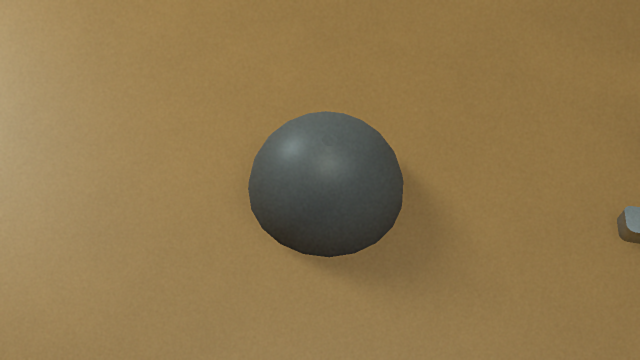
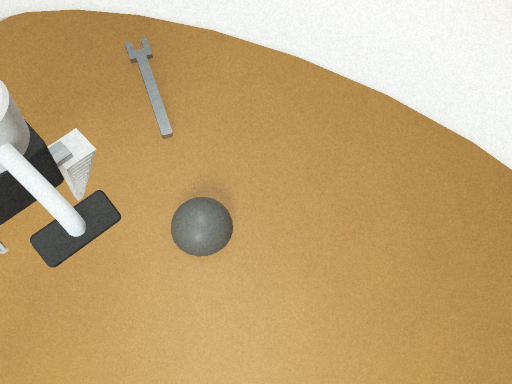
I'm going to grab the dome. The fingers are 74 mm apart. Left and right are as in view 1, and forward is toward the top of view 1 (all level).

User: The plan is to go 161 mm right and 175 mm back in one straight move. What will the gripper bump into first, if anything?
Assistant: Nothing
